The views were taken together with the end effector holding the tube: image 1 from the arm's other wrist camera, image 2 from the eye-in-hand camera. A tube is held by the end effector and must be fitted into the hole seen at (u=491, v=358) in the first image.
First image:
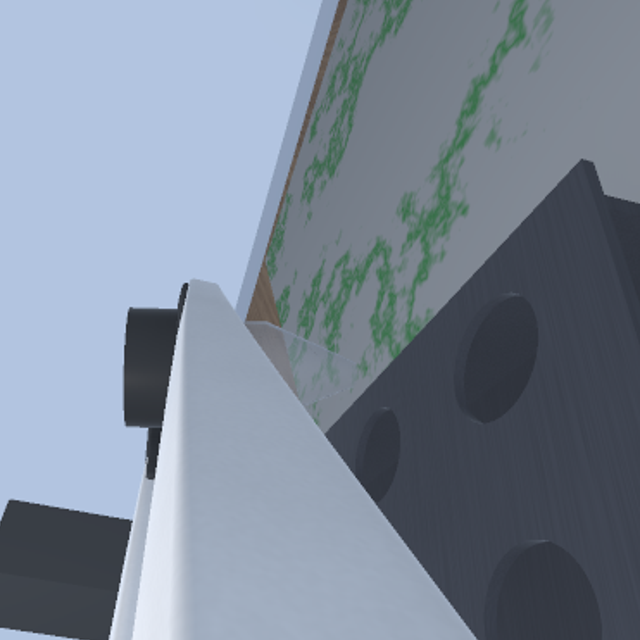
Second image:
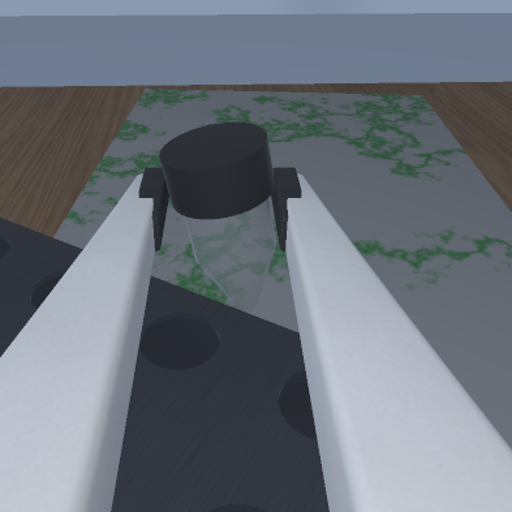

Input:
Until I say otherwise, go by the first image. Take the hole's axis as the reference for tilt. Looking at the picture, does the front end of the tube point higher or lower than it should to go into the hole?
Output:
higher

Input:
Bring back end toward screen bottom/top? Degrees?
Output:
Toward screen top, 10°

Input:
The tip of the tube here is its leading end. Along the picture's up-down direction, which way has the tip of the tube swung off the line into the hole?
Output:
Upward

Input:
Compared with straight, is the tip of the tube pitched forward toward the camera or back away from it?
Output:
The tip is pitched forward toward the camera.

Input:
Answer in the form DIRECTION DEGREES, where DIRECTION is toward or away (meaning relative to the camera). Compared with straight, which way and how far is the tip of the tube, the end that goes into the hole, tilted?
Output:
toward 4

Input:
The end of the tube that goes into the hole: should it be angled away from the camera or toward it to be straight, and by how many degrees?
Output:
Away from the camera, 4°

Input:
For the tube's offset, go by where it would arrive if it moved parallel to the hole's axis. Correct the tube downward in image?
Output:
No

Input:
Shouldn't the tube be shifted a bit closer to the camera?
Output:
Yes

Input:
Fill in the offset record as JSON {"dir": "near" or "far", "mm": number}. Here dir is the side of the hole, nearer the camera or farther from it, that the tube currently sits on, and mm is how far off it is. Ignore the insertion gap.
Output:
{"dir": "far", "mm": 27.9}

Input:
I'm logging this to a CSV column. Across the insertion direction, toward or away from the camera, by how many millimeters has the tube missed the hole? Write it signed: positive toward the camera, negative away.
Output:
-27.9
